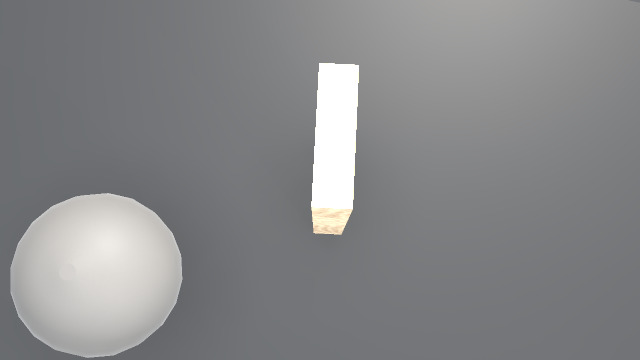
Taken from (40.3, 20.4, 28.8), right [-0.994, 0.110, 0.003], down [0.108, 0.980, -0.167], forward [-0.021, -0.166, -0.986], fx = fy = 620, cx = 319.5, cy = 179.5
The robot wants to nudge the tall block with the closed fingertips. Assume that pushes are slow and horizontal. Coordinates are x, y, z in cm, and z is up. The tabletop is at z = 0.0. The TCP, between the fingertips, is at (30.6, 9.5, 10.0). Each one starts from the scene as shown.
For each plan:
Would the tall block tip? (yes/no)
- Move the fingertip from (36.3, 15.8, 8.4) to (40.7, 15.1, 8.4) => yes
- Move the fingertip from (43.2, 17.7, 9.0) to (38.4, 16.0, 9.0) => yes
